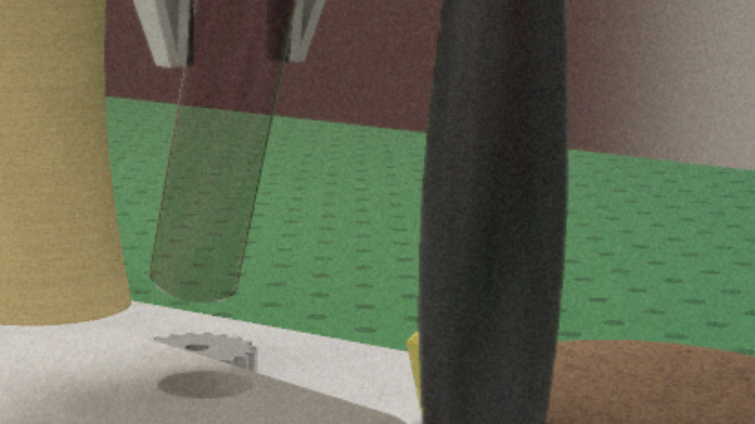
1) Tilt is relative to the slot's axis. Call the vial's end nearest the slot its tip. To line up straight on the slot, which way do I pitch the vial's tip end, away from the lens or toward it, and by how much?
Toward the lens, 13°

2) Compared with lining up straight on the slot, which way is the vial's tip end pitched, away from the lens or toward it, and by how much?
Away from the lens, 13°

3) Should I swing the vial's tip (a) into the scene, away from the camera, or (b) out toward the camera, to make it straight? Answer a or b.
b

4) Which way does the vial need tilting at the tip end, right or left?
Right

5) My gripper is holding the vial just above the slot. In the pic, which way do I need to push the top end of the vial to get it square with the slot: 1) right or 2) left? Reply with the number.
2

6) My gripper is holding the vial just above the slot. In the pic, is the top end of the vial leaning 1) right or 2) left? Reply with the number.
1

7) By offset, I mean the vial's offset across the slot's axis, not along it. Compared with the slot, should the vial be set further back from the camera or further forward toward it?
Further forward

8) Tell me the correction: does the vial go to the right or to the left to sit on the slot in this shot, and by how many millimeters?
To the right, 2 millimeters

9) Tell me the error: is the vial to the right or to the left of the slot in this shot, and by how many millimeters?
To the left, 2 millimeters

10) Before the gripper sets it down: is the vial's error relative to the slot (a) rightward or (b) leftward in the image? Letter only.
b
